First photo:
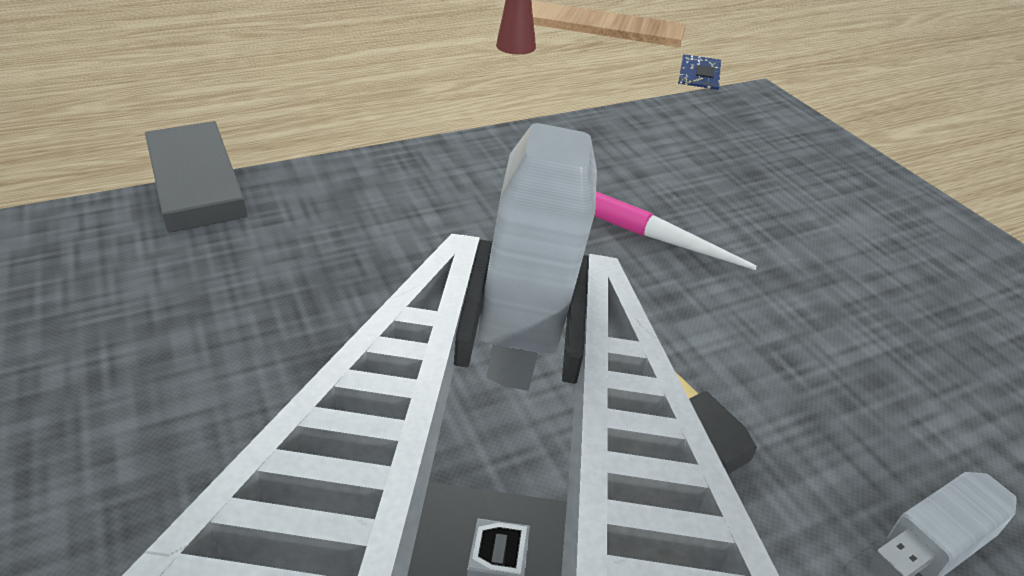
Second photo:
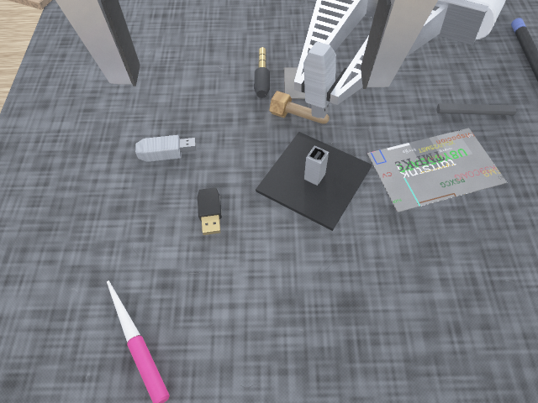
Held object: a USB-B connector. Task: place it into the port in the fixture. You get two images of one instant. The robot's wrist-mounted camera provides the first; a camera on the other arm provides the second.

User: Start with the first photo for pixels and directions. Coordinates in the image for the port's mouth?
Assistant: (499, 546)

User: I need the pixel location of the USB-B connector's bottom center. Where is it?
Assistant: (509, 370)

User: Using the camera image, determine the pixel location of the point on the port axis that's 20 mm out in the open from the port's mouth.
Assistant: (503, 487)

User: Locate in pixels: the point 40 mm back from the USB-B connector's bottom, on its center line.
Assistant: (553, 171)

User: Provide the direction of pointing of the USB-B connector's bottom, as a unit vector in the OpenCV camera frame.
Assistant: [-0.16, 0.75, 0.64]

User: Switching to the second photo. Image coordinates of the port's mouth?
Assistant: (317, 154)

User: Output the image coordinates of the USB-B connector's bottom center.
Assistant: (320, 113)

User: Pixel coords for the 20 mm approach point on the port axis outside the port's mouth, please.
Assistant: (320, 134)

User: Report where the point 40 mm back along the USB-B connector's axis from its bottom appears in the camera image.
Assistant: (319, 55)

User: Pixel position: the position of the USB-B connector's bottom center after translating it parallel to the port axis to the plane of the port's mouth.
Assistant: (314, 160)

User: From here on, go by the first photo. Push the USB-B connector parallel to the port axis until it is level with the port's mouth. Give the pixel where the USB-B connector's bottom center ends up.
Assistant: (499, 521)

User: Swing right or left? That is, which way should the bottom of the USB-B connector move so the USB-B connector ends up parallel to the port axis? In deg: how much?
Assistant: Right, 6°

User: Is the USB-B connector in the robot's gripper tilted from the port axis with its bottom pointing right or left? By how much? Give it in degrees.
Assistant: Left, 6°

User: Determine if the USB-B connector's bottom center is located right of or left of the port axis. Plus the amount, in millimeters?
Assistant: Left, 0.4 mm

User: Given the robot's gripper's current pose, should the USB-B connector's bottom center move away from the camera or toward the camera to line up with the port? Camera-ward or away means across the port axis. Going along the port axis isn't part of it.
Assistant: Toward

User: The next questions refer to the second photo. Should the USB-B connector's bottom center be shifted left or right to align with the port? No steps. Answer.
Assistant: Right

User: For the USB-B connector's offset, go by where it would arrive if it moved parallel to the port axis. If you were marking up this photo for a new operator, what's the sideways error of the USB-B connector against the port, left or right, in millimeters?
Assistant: Left, 1.4 mm
